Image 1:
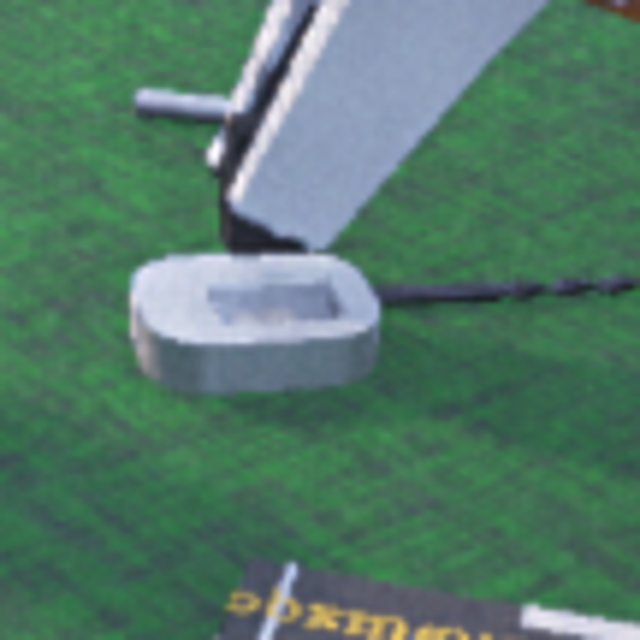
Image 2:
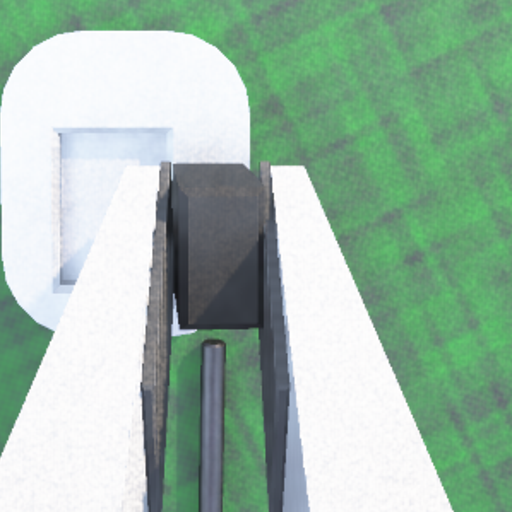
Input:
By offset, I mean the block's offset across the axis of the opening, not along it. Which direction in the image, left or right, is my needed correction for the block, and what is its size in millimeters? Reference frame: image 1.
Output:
Right, 2.3 mm
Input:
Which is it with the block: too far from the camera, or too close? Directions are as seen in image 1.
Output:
Too far from the camera, 11.7 mm.
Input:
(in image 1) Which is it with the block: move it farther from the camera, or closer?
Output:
Move it closer to the camera, 11.7 mm.
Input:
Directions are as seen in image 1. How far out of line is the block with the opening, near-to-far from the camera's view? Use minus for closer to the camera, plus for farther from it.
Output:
+11.7 mm
